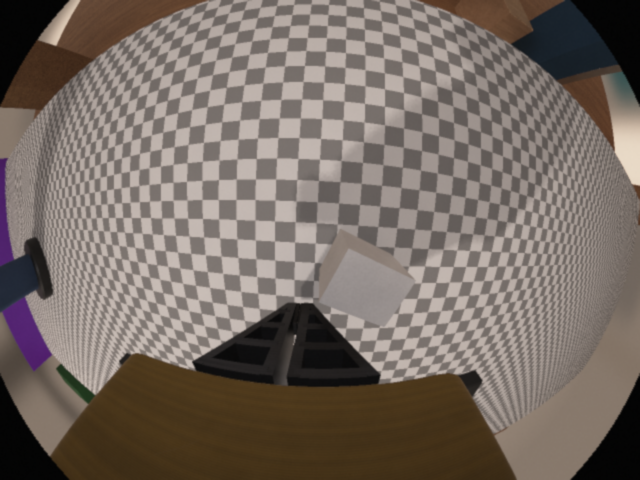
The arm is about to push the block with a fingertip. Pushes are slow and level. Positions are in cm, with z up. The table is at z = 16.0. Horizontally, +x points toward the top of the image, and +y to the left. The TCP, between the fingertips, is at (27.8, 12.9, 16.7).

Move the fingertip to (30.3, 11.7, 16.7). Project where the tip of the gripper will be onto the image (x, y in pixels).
(323, 262)

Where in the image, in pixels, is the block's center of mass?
(361, 274)

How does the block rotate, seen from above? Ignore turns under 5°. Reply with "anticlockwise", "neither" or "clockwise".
clockwise

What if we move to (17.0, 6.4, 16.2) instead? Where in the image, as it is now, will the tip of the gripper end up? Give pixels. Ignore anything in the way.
(387, 408)
